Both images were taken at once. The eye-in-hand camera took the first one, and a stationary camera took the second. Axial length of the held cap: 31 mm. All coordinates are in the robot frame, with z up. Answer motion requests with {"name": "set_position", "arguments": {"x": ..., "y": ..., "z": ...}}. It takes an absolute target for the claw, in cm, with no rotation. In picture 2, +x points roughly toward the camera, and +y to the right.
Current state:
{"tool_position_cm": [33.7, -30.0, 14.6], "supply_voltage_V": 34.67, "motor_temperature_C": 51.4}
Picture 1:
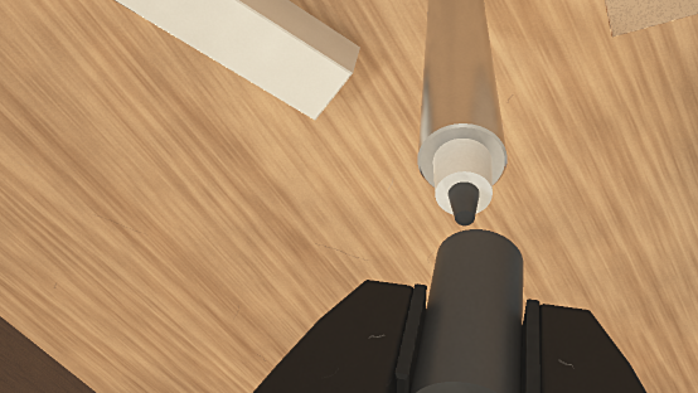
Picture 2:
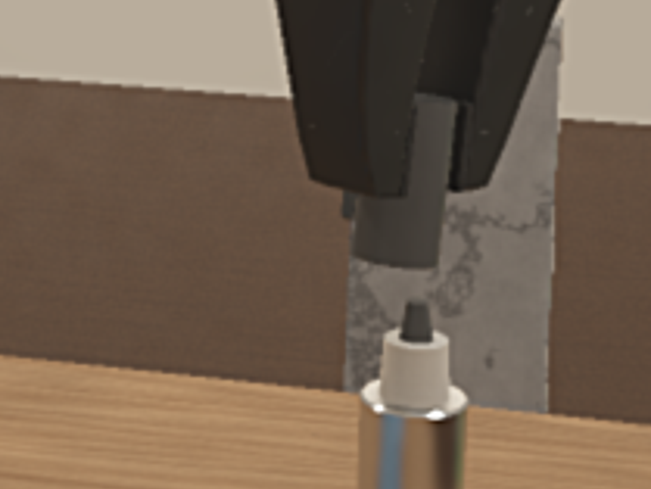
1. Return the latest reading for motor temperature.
51.4 C
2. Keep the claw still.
{"name": "set_position", "arguments": {"x": 33.7, "y": -30.0, "z": 14.6}}
